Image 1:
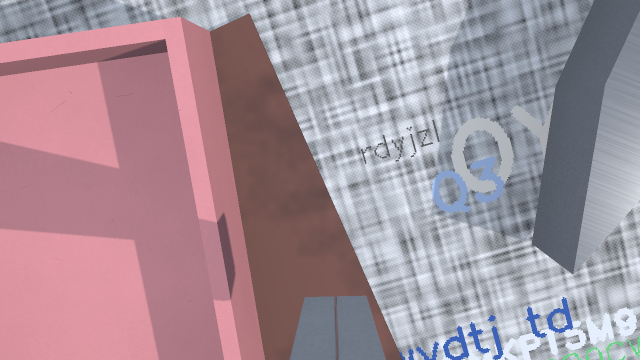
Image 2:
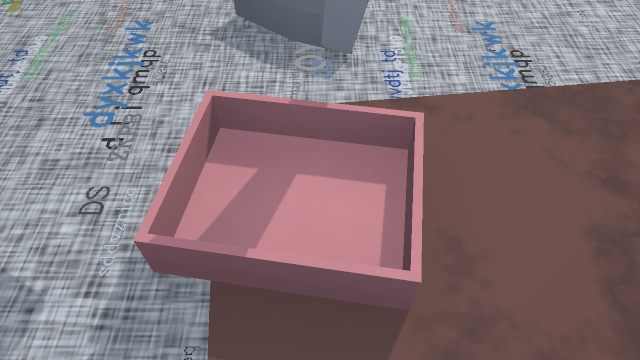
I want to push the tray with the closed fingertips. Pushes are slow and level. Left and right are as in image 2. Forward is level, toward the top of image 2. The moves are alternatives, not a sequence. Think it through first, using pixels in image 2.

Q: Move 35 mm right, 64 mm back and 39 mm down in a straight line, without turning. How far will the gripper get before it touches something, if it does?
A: Path of the gripper's tip: (338, 45) to (410, 191)
Height above the table: 43 mm to 5 mm
After 36 mm, a finger hits the tray at (379, 113).
Answer: About 36 mm

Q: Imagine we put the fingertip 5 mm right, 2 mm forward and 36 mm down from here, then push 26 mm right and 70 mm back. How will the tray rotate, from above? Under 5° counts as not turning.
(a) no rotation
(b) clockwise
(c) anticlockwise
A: Center of mass: (297, 193)
Path: (343, 96) to (402, 194)
Looking along the push, its line passes 47 mm left of the center of mass.
Pushing on the left turns it clockwise.
Answer: b

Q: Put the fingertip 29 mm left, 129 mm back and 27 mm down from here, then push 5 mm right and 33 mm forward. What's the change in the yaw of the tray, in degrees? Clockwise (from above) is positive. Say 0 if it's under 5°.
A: Center of mass: (297, 193)
Path: (266, 313) to (285, 235)
The line of the push goes through the center of mass.
That leaves almost no lever to turn it.
Answer: 0

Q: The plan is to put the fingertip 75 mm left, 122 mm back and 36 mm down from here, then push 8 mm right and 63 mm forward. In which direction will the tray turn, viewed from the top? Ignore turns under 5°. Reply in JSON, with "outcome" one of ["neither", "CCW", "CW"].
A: Center of mass: (297, 193)
Path: (154, 304) to (200, 179)
Looking along the push, its line passes 48 mm left of the center of mass.
Pushing on the left turns it clockwise.
Answer: {"outcome": "CW"}

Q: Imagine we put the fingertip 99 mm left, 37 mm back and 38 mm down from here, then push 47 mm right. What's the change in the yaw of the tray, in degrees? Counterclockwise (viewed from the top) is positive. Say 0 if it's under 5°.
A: Center of mass: (297, 193)
Path: (146, 148) to (236, 148)
Looking along the push, its line passes 31 mm left of the center of mass.
Pushing on the left turns it clockwise.
Answer: -13

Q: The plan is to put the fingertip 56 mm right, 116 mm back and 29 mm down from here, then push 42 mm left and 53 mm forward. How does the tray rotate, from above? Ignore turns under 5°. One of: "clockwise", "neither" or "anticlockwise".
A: Center of mass: (297, 193)
Path: (484, 282) to (368, 177)
Looking along the push, its line passes 29 mm right of the center of mass.
Pushing on the right turns it counterclockwise.
Answer: anticlockwise
